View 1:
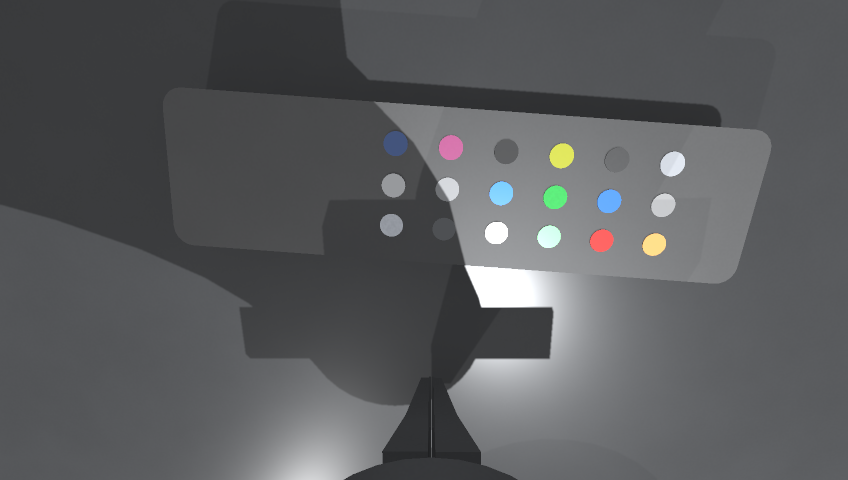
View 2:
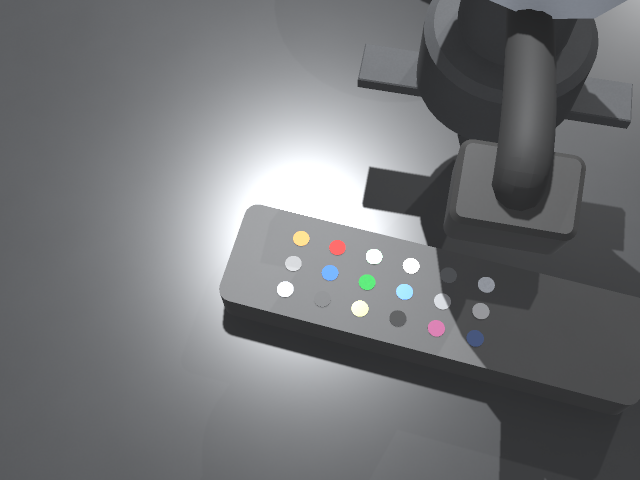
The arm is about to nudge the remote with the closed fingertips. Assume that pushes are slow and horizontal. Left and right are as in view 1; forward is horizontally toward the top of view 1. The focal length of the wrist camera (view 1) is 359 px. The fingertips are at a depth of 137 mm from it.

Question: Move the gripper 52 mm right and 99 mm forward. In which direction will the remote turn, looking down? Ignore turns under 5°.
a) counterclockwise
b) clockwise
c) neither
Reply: a

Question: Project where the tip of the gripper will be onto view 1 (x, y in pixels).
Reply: (598, 124)

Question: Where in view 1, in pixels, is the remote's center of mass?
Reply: (458, 187)
